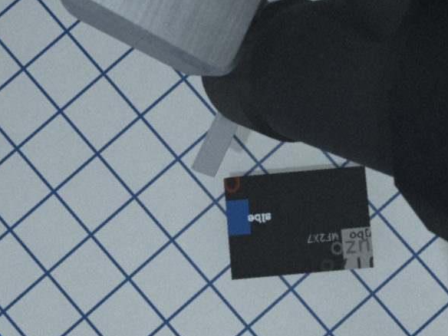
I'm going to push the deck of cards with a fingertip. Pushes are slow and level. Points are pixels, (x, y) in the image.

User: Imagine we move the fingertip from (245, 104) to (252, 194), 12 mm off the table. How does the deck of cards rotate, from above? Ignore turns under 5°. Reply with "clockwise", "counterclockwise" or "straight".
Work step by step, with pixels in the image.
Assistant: In the image, it goes mostly down.
The center of mass is at (298, 220).
The push's line passes left of the center of mass.
Pushing down, left of the center of mass, turns it counterclockwise.
Answer: counterclockwise
